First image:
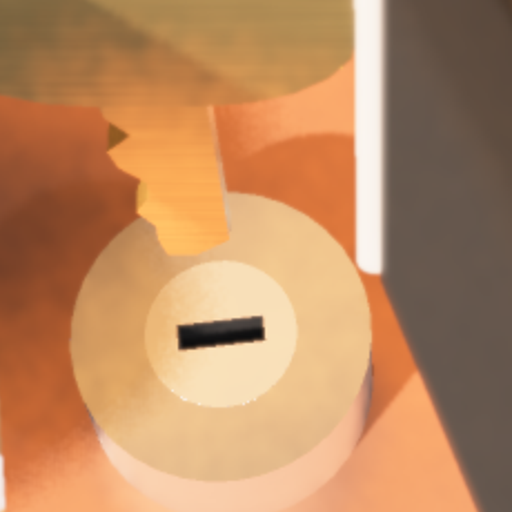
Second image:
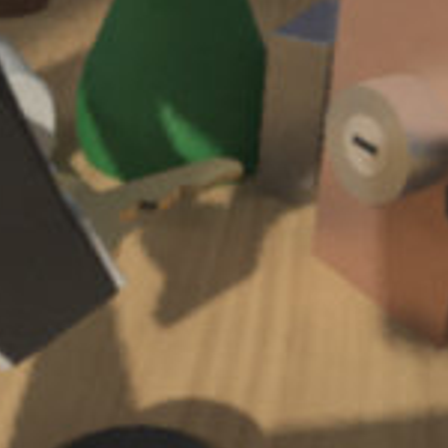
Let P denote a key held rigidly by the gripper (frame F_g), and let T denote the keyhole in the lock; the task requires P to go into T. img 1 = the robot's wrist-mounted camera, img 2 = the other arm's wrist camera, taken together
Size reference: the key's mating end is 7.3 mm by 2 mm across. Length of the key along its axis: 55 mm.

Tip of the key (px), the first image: [183, 241]
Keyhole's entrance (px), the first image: [221, 333]
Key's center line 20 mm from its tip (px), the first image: [159, 133]
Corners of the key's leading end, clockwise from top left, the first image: [168, 229], [198, 228], [197, 254], [167, 254]
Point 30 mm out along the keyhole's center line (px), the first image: [196, 211]
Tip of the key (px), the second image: [238, 168]
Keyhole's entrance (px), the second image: [365, 145]
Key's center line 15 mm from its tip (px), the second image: [169, 189]
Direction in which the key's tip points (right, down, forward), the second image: [0.81, -0.26, 0.52]
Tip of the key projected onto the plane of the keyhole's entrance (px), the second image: [370, 131]
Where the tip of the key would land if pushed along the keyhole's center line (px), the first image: [213, 376]
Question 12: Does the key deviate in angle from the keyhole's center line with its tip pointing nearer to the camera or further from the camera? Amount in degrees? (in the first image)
1° nearer
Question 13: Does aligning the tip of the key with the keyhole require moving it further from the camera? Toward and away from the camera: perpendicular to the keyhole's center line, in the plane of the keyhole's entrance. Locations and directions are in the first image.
Yes
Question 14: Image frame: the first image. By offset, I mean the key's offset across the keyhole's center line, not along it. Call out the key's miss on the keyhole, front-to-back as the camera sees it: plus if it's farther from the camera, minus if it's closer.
-3.6 mm
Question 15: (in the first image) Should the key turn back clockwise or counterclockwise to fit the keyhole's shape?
counterclockwise
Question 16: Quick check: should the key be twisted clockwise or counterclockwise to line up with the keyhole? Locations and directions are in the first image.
counterclockwise
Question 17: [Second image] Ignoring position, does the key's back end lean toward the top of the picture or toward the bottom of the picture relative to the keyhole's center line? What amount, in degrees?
1° down
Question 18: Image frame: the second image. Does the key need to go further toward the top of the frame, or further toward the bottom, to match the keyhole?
Further toward the bottom
